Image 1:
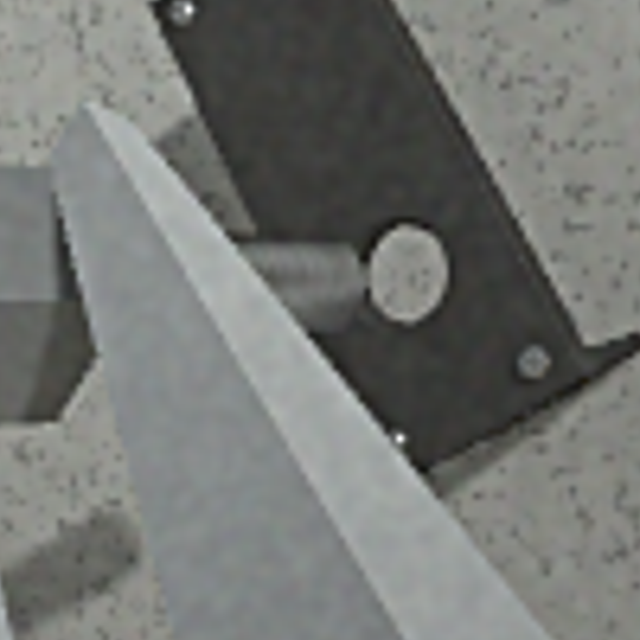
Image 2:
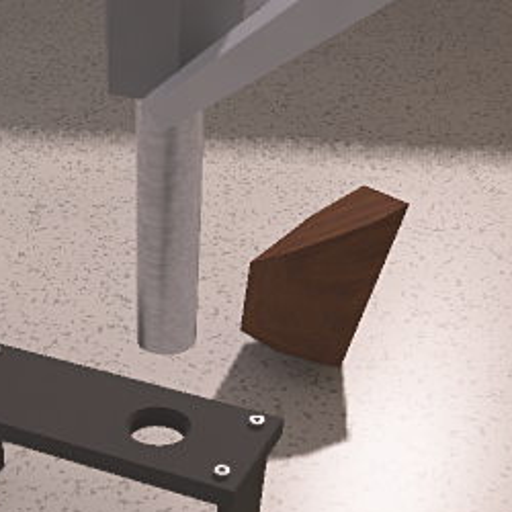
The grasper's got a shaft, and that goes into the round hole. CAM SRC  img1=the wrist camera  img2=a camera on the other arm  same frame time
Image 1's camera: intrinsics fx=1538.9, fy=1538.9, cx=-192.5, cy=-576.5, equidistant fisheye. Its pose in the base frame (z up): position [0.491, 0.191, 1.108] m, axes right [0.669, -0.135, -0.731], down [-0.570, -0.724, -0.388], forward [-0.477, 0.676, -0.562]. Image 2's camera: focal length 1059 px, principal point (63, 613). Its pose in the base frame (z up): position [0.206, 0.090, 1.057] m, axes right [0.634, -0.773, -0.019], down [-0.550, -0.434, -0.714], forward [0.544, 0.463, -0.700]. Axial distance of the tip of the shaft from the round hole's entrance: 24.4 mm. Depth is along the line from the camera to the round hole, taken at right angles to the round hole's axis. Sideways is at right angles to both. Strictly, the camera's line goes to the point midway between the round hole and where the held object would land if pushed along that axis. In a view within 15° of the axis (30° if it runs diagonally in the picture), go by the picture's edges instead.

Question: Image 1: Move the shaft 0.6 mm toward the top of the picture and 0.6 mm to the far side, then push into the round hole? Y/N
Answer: Yes. It's already straight, so go ahead.
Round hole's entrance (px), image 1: (396, 274)
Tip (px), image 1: (316, 287)
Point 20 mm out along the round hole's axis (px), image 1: (328, 281)
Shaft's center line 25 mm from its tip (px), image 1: (205, 291)
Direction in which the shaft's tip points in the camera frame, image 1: [0.75, 0.40, 0.53]
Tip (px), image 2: (166, 339)
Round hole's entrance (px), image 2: (158, 425)
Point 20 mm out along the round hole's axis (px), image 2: (161, 355)
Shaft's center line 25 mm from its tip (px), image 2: (168, 238)
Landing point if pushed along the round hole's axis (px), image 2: (161, 425)
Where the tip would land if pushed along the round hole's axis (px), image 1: (400, 278)
